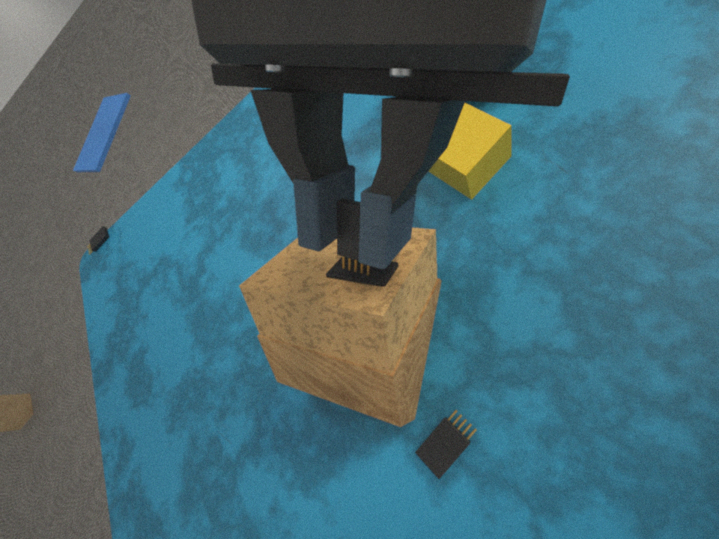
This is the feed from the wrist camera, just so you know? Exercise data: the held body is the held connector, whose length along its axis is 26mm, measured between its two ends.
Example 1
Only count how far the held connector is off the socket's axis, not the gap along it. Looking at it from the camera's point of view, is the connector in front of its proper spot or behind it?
front

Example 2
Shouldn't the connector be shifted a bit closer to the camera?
No

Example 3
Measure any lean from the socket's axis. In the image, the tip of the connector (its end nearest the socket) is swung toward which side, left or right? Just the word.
left

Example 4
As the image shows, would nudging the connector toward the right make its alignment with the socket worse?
No

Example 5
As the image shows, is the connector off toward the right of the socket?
No
